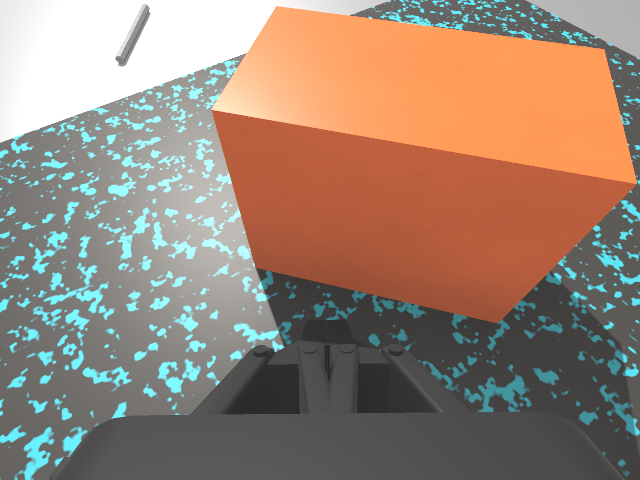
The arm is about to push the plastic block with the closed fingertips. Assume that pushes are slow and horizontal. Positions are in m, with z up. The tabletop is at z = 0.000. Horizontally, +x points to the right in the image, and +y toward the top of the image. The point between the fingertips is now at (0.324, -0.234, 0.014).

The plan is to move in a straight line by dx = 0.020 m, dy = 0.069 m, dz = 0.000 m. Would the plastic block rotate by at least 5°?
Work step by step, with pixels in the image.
The push goes from (326, 343) to (367, 200).
In the image, it goes mostly up.
The center of mass is at (397, 179). Projected to the push's height, it's at (386, 224).
The push's line passes left of the center of mass.
Pushing up, left of the center of mass, turns it clockwise.
Answer: Yes.
